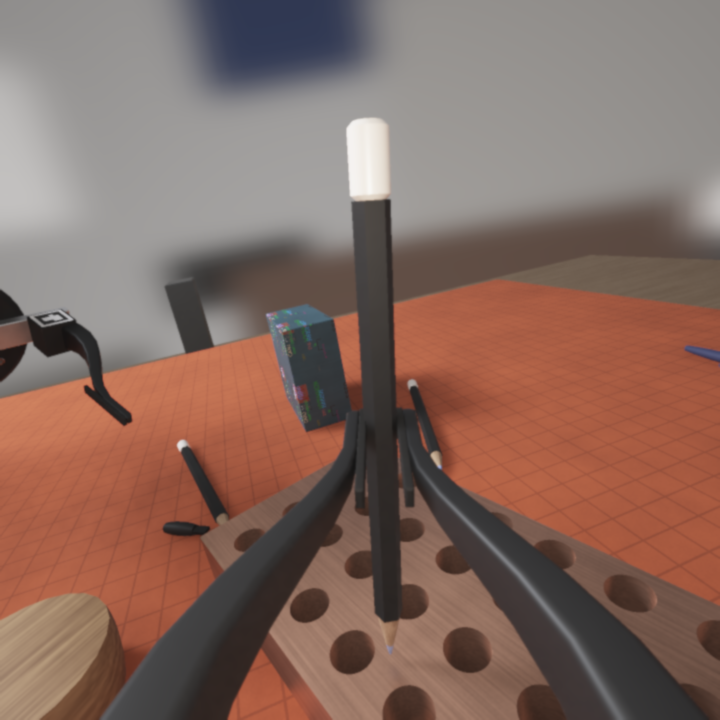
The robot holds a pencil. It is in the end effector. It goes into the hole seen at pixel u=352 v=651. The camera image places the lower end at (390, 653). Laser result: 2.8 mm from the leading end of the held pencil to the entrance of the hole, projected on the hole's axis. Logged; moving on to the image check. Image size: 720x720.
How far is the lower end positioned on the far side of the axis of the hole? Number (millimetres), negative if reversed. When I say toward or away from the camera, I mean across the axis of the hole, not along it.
-6.2
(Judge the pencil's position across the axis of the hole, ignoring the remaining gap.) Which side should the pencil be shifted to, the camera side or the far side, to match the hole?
The far side, 6.2 mm.
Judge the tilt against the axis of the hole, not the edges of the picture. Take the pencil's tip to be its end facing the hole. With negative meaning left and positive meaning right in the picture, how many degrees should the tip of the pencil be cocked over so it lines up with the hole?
6.4°
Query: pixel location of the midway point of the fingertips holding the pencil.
(381, 414)
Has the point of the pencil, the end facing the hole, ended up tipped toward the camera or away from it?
Away from it
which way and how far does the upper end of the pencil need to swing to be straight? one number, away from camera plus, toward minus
+1.5°
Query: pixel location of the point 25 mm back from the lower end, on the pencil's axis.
(387, 586)
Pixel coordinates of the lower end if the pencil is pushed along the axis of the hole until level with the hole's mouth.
(391, 659)
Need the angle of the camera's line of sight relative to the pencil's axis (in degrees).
36.8
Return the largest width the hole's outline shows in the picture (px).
48
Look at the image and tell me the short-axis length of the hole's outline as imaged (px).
41
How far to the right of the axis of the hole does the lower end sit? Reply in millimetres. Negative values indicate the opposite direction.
10.9
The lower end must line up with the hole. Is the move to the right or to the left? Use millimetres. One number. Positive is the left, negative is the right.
10.9
